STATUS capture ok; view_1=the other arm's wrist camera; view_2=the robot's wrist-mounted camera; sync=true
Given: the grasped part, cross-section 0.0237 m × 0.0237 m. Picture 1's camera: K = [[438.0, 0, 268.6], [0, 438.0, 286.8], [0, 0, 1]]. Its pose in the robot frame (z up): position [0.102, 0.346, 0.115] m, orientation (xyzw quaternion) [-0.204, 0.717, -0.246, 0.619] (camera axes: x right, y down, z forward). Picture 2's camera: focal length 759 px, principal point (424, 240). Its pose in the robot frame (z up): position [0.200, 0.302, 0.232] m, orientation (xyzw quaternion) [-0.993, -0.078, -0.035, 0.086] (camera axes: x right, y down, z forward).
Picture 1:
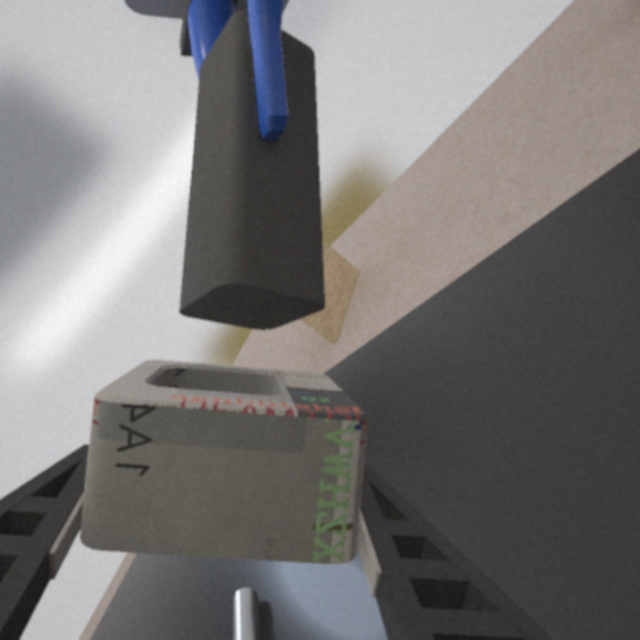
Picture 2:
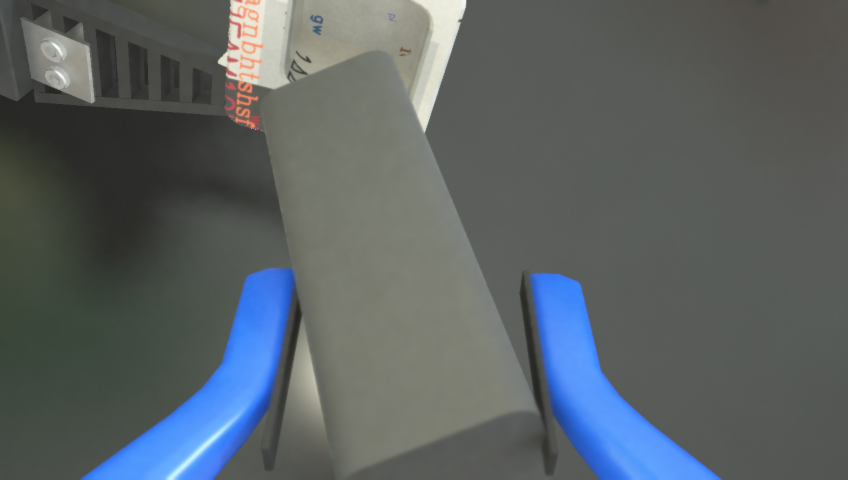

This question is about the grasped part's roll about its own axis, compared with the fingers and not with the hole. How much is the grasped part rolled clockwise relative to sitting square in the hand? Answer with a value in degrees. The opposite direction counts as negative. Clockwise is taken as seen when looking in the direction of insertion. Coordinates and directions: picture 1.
-17
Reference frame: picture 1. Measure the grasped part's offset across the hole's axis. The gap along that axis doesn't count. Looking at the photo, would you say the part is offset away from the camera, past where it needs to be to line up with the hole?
Yes
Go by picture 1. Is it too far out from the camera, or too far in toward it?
Too far out from the camera, 1.2 mm.
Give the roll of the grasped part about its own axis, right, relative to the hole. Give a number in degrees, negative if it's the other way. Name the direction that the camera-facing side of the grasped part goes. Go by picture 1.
30
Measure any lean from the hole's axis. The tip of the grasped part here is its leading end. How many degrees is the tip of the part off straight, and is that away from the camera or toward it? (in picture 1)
20°, toward the camera
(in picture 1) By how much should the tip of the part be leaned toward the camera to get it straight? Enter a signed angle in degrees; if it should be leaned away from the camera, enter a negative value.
-20°
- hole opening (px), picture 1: (219, 377)
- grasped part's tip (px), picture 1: (250, 310)
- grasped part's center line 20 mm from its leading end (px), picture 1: (252, 223)
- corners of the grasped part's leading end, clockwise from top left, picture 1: (172, 314), (227, 280), (333, 305), (266, 331)
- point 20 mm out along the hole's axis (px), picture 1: (228, 277)
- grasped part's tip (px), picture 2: (344, 121)
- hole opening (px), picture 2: (353, 50)
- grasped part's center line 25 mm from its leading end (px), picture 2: (377, 226)
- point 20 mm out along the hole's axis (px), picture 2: (336, 121)
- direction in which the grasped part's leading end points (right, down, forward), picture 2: [-0.26, -0.73, 0.63]
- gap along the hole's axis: 13.7 mm
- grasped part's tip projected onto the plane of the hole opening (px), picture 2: (356, 74)
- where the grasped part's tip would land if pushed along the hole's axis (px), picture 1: (244, 378)
